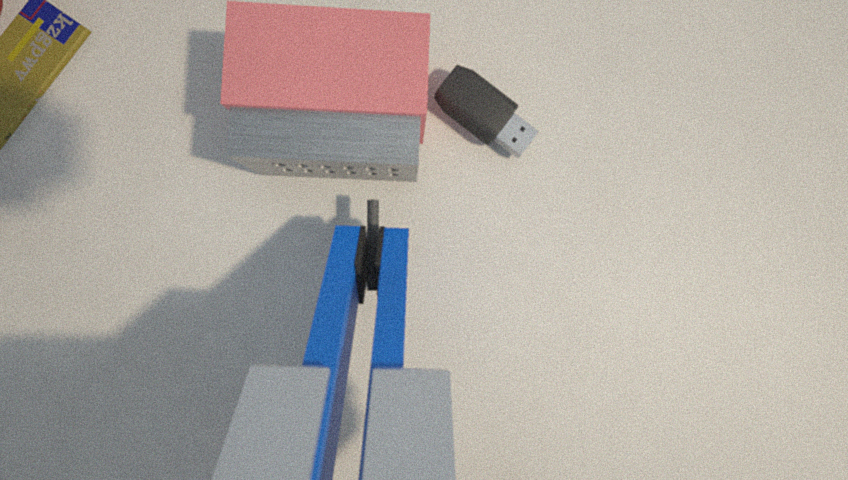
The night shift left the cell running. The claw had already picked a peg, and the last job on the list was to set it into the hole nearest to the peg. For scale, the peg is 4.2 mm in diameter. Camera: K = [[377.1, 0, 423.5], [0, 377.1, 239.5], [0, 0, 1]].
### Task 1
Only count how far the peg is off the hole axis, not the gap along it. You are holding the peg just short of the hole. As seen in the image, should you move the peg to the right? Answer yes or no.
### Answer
No

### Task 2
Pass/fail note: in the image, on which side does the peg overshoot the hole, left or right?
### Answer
Right

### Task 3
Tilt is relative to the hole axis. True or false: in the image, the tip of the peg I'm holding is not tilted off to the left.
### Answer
False
